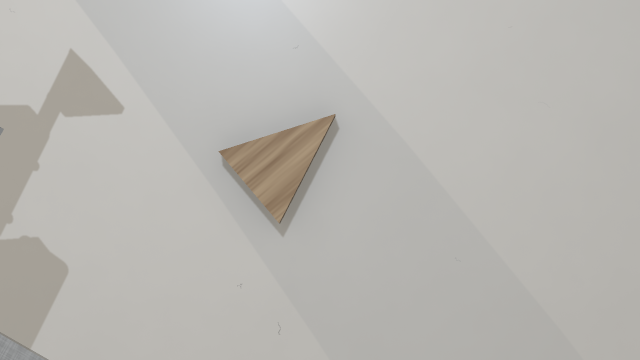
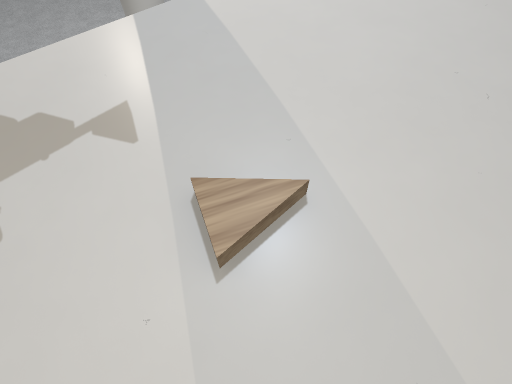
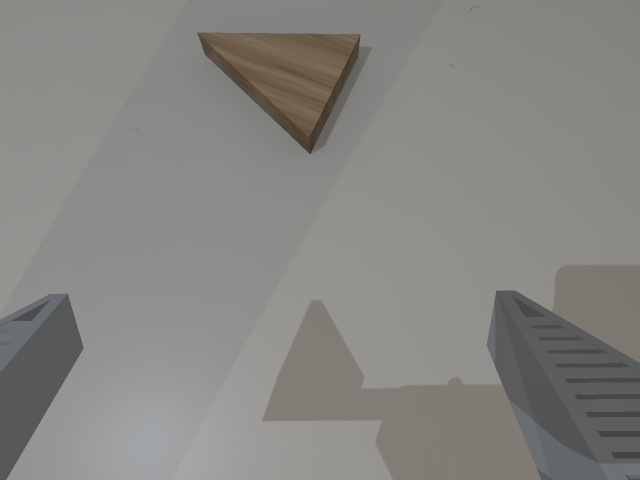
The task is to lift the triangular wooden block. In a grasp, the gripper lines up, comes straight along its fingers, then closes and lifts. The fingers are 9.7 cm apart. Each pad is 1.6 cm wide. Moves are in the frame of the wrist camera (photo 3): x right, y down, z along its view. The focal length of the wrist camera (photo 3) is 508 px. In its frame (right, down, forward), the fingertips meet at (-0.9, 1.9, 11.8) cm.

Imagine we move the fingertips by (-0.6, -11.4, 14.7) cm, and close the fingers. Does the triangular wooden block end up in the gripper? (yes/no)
no

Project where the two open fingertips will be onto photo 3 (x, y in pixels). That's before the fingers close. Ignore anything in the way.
(200, 58) and (385, 55)
